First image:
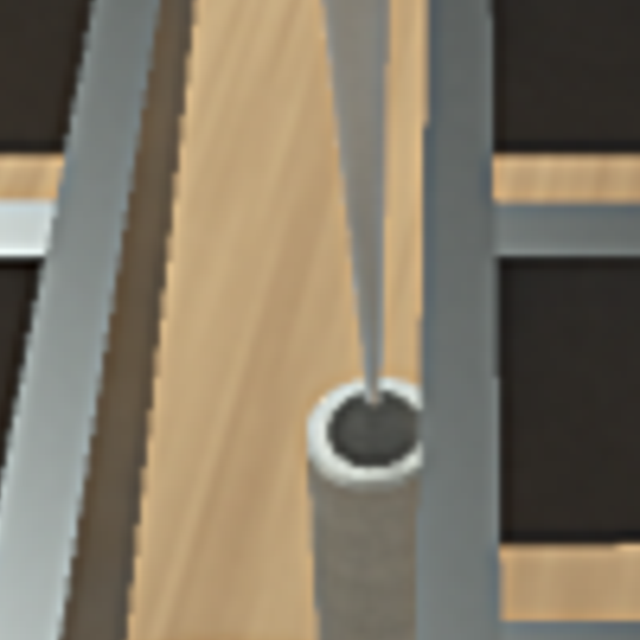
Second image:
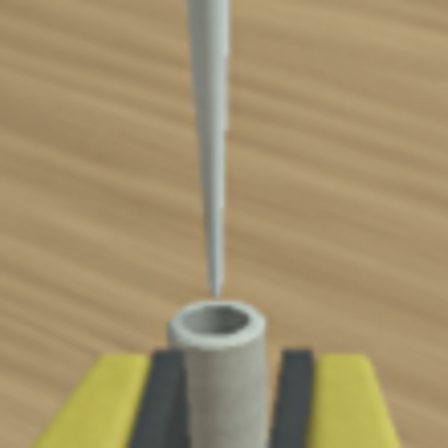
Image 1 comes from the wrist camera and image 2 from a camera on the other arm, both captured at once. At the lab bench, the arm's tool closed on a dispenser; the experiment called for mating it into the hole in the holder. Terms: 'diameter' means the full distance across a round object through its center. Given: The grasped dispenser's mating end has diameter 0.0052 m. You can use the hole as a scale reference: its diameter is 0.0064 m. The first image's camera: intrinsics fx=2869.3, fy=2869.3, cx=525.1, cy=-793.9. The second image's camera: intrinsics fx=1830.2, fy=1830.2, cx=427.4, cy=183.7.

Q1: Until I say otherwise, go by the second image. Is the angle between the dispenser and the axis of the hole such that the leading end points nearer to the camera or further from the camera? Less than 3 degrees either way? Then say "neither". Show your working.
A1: Leading end at [215, 294]
20 mm back along its center line: [209, 93]
If it were straight, that would be at [208, 93]
The difference has a component of 0.2 px further from the camera
At about 3.99 px/mm, that's 0.2 / 3.99 = 0.1 mm
Its tail end leans asin(0.1 / 20) = 0° that way
Answer: neither
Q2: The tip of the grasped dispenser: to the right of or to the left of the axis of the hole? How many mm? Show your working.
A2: Leading end at [215, 294], hole at [216, 320]
Gap along the axis ≈ 2.8 mm
Pushed straight in, it lands at [215, 320]
Its miss has a component of 0.3 px to the left
Scale that way ≈ 10.73 px/mm
Offset = 0.3 / 10.73 = 0.0 mm
Answer: 0.0 mm
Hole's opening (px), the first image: [374, 428]
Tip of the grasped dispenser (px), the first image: [373, 398]
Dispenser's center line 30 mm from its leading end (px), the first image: [357, 42]
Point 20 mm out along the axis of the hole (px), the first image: [365, 200]
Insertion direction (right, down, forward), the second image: [-0.02, 0.92, 0.40]
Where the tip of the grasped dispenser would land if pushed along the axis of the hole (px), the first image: [375, 428]
